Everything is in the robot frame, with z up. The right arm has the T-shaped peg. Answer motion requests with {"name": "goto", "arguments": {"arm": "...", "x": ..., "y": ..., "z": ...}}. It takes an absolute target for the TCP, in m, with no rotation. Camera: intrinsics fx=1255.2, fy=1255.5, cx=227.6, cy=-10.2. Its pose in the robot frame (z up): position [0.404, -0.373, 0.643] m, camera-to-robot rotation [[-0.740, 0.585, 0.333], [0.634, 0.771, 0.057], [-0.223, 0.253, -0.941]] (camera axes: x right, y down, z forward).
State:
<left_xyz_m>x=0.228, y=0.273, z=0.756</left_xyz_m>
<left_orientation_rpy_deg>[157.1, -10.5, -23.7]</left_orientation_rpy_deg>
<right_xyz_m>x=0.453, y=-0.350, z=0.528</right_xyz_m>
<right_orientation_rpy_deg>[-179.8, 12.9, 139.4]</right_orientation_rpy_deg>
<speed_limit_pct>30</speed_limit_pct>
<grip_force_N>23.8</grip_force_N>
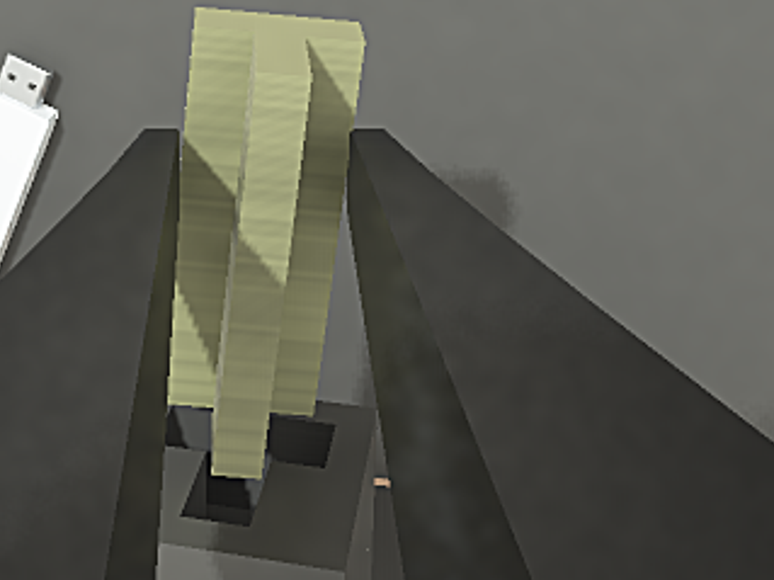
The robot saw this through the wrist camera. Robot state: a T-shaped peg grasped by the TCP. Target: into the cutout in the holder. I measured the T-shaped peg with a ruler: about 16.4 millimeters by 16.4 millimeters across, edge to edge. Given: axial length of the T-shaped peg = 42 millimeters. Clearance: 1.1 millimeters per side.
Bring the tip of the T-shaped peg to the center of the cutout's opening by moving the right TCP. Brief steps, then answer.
Now at x=0.453, y=-0.350, z=0.528
Move by x=0.003, y=0.004, z=0.000
x: 0.453 + 0.003 = 0.456
y: -0.350 + 0.004 = -0.346
z: 0.528 + 0.000 = 0.528
Answer: {"name": "goto", "arguments": {"arm": "right", "x": 0.456, "y": -0.346, "z": 0.528}}
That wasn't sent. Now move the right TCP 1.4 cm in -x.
{"name": "goto", "arguments": {"arm": "right", "x": 0.439, "y": -0.350, "z": 0.528}}
